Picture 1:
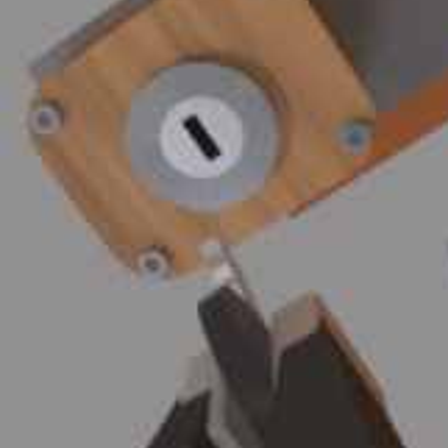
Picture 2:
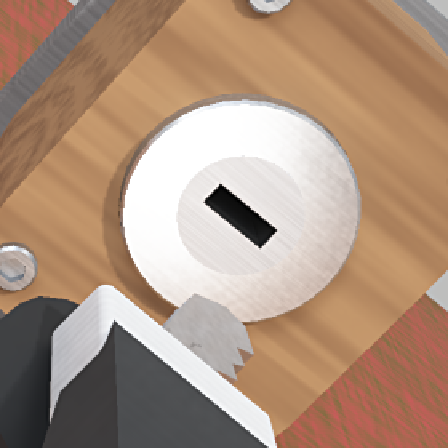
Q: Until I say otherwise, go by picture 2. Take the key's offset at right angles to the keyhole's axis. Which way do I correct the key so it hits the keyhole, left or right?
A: right
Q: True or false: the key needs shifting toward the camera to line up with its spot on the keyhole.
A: False
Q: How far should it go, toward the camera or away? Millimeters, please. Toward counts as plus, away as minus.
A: -4.9 mm
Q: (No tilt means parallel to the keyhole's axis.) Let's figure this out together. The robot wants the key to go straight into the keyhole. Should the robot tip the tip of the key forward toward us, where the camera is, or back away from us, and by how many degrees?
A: Forward toward us, 11.5 degrees.
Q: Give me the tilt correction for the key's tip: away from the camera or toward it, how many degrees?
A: Toward the camera, 11.5°
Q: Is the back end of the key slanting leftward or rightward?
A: It slants leftward.
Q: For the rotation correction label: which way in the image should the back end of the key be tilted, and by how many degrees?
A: Right, 16.2°
